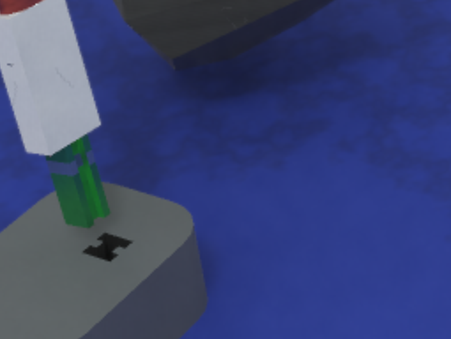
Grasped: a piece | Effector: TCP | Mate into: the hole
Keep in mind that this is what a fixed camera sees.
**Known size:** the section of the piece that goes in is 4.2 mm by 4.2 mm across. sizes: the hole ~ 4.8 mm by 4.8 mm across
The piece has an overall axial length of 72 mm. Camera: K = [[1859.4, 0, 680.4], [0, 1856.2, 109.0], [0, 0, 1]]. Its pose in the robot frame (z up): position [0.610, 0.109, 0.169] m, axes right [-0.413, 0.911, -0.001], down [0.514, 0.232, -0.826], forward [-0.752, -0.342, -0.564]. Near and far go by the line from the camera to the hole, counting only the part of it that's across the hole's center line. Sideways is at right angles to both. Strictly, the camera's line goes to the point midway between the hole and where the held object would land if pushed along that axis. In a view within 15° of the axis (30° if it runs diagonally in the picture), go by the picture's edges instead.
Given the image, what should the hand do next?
Tilt the piece's top 3 degrees right and 11 degrees toward the camera, pivoting on its leading end. Turn it 3 degrees counterclockwise, as seen from its top. Shift the piece 1.6 mm right and 3.1 mm toward the camera. Then slide it straight in.
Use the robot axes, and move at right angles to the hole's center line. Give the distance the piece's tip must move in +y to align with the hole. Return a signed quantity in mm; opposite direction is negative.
3.4
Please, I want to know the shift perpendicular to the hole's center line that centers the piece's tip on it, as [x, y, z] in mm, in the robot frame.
[1.0, 3.4, 0.0]
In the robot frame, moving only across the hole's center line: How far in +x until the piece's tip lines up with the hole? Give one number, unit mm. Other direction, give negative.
1.0
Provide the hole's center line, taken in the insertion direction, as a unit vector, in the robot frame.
[0.00, 0.00, -1.00]
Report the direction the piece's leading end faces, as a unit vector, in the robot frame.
[0.09, 0.18, -0.98]
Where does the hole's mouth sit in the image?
[107, 247]
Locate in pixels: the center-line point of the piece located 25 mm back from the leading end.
[37, 49]
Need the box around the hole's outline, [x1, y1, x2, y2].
[83, 233, 130, 261]
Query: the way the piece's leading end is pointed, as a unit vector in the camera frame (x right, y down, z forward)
[0.13, 0.90, 0.42]
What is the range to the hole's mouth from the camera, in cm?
26.0 cm
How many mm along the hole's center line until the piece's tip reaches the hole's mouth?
2.9 mm
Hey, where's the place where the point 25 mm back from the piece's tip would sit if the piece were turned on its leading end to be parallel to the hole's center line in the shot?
[52, 62]
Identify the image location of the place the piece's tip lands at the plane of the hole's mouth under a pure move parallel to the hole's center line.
[92, 236]
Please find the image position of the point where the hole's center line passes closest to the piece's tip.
[103, 230]
